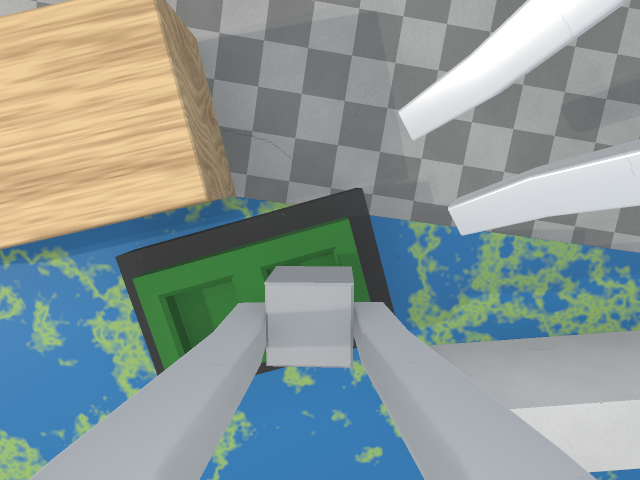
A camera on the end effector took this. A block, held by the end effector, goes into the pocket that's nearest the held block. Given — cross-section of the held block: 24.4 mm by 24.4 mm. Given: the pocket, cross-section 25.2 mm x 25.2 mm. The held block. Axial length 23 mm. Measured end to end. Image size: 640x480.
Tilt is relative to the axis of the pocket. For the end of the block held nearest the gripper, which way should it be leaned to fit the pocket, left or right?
right
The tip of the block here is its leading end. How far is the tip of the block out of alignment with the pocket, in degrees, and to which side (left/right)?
3.9 degrees, right
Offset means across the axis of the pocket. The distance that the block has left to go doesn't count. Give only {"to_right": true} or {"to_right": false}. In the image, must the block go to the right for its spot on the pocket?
{"to_right": false}
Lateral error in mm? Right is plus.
1.8 mm
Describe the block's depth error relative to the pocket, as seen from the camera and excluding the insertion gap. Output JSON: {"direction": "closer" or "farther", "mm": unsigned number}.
{"direction": "closer", "mm": 1.0}
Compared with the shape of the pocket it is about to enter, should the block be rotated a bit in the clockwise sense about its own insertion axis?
No
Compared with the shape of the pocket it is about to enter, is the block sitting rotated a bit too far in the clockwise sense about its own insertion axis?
Yes
